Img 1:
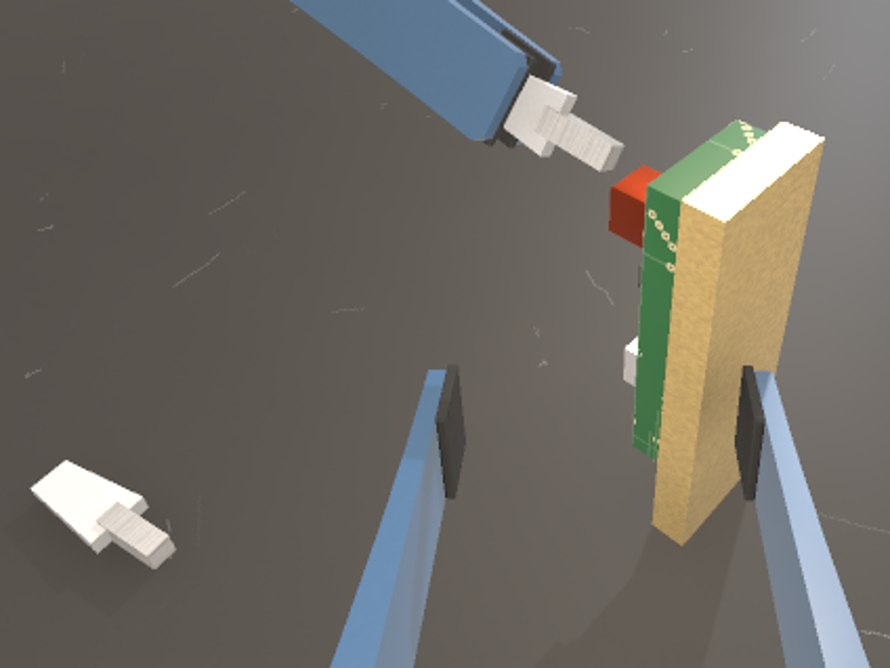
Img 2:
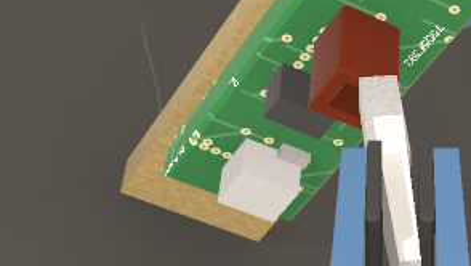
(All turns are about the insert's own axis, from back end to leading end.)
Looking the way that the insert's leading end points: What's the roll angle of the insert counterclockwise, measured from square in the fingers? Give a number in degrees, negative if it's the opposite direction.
-0.3
